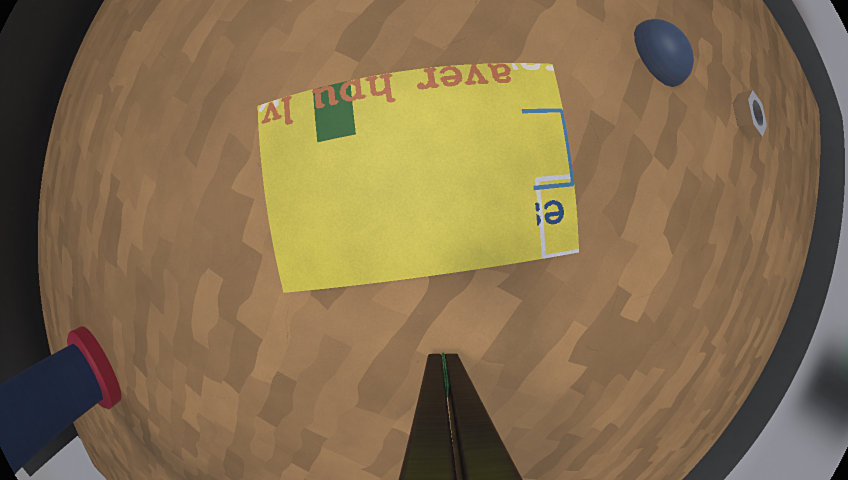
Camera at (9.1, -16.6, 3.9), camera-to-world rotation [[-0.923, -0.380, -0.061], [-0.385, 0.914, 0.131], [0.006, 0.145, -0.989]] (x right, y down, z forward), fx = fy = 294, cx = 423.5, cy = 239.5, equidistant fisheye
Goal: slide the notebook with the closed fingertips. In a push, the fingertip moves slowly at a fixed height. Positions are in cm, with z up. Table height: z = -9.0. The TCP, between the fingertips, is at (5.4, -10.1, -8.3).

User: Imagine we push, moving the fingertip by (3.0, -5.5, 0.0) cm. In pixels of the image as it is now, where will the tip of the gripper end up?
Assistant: (429, 227)

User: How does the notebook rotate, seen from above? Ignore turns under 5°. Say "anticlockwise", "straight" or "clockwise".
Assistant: straight
